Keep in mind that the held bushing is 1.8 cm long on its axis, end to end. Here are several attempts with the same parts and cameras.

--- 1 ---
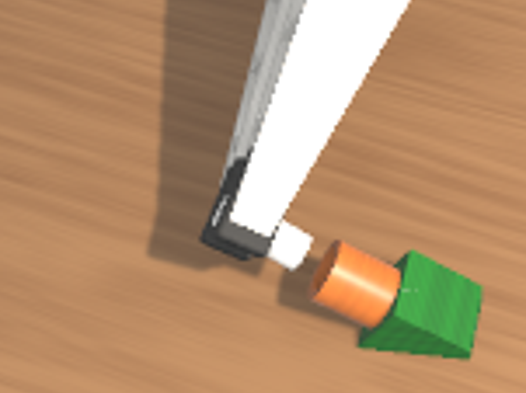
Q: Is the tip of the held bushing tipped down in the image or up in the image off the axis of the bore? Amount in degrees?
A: Down, 4 degrees

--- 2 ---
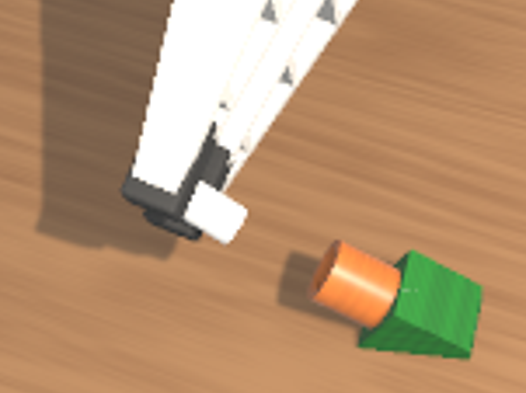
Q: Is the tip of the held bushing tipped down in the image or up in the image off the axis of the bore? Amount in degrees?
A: Down, 5 degrees

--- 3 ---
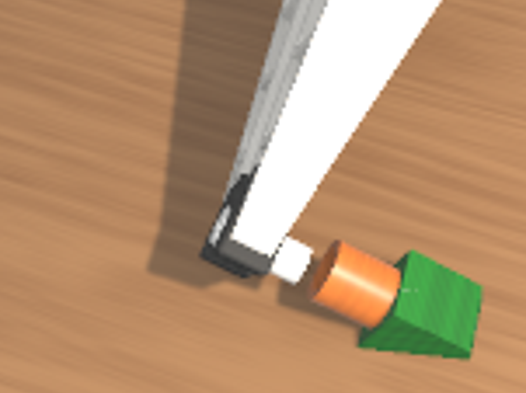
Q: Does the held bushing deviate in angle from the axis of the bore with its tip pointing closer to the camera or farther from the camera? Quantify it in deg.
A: 0 degrees
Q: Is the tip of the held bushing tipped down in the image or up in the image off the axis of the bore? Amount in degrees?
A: 0 degrees

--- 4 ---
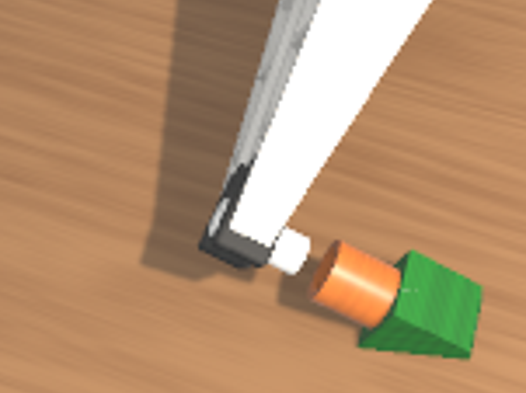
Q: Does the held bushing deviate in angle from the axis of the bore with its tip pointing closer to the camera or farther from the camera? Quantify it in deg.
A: 0 degrees
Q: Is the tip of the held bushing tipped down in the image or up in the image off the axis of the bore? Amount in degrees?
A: 0 degrees

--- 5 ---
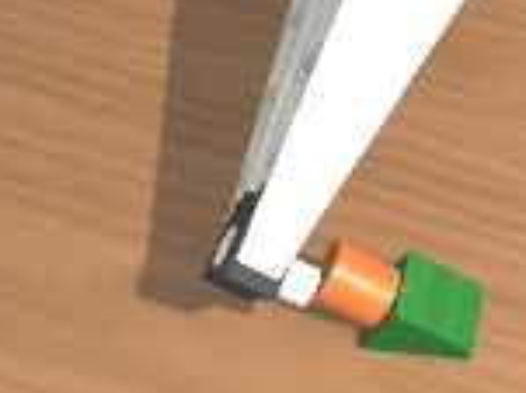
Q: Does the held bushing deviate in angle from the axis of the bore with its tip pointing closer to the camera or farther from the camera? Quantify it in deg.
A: 0 degrees
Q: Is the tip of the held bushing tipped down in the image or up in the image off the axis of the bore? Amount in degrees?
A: 0 degrees

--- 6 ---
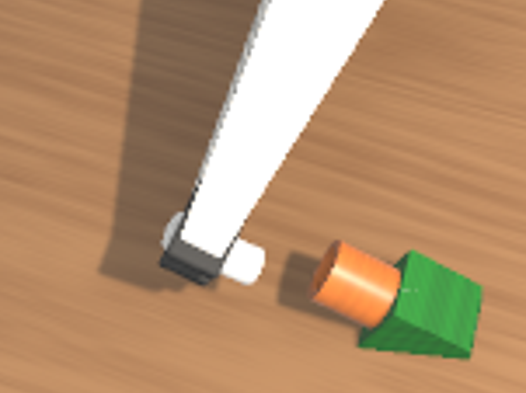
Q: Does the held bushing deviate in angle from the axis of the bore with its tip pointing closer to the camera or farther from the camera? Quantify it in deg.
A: Farther, 13 degrees
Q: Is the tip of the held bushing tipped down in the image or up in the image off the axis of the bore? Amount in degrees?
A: Up, 1 degree

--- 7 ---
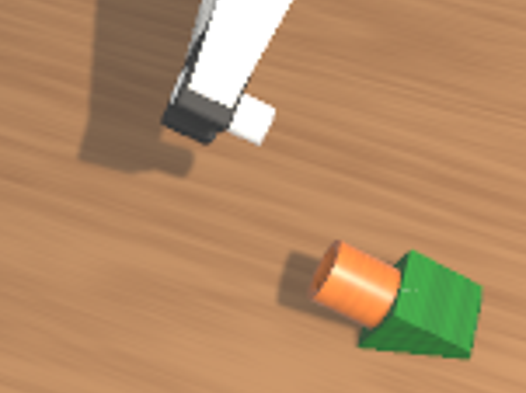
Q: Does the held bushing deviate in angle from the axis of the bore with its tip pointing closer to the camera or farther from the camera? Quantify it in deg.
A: Closer, 12 degrees

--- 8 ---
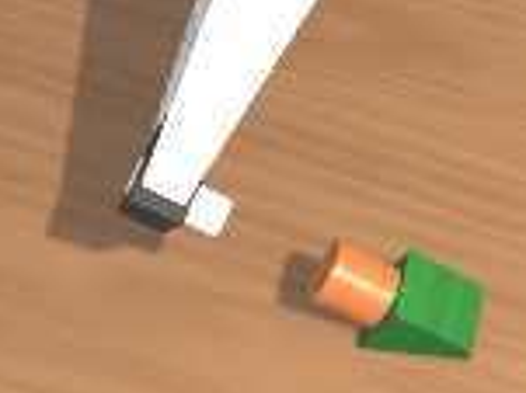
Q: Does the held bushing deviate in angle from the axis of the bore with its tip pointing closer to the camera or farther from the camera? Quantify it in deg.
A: 0 degrees
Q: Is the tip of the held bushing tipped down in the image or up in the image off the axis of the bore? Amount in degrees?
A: 0 degrees
